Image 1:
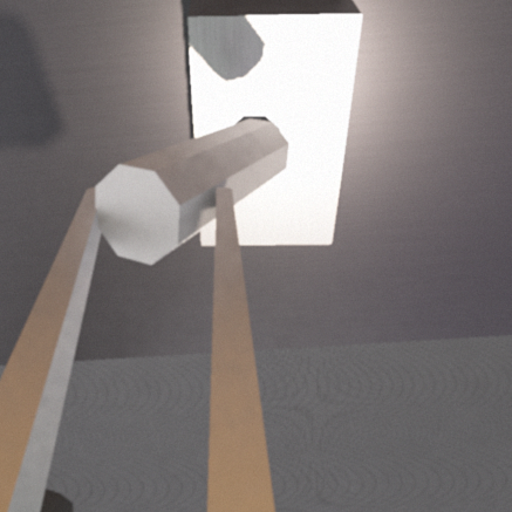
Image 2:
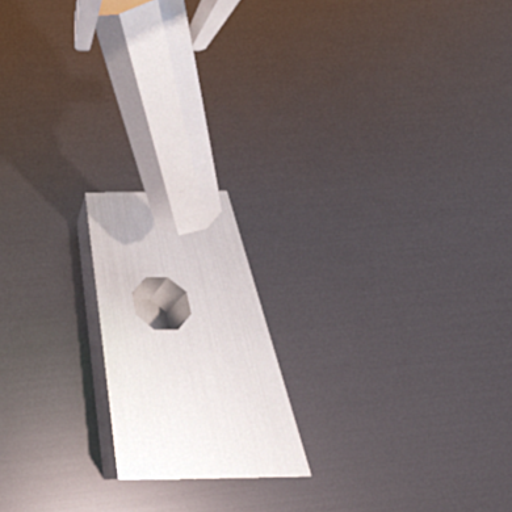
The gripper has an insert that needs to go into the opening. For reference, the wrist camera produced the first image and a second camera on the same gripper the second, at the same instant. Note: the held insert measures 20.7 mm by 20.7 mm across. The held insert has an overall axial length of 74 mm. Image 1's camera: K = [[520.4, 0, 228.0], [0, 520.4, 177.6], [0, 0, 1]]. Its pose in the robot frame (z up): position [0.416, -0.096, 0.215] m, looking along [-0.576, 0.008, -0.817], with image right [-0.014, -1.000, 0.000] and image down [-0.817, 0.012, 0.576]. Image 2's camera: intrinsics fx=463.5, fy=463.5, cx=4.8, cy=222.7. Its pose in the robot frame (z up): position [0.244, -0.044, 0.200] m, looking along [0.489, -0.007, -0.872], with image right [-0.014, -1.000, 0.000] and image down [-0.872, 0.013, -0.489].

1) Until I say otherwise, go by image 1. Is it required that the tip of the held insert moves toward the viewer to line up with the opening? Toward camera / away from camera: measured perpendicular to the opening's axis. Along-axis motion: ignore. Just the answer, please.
No
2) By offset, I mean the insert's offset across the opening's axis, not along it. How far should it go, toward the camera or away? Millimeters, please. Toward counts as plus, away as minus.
-18.4 mm
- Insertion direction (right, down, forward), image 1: [0.00, -0.58, 0.82]
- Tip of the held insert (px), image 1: (258, 150)
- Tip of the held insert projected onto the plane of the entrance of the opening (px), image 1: (254, 98)
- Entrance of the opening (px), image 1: (253, 138)
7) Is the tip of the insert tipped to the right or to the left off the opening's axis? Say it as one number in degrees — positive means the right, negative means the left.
22
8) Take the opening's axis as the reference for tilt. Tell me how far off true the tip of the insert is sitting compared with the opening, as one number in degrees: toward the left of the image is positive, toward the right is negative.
-22°
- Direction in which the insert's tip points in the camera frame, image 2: [0.40, 0.70, 0.59]
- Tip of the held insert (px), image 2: (185, 210)
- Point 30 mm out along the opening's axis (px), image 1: (257, 180)
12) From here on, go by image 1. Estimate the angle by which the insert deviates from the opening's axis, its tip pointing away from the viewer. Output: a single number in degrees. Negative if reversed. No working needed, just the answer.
23
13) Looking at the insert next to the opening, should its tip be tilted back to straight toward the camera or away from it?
Its tip should be tilted back toward the camera.
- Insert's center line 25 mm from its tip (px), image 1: (228, 166)
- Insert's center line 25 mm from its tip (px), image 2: (171, 152)
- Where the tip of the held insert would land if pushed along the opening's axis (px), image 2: (153, 259)
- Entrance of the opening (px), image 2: (161, 302)
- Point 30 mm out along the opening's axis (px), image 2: (187, 272)
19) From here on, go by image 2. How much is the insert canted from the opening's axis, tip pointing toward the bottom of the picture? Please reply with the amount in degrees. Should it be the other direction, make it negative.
19
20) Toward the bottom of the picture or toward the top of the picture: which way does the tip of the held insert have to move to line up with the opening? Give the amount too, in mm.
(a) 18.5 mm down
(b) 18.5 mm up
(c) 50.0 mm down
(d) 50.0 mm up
a
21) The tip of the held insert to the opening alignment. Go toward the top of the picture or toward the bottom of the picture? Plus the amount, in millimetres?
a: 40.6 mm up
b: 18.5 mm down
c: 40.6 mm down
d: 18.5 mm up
b
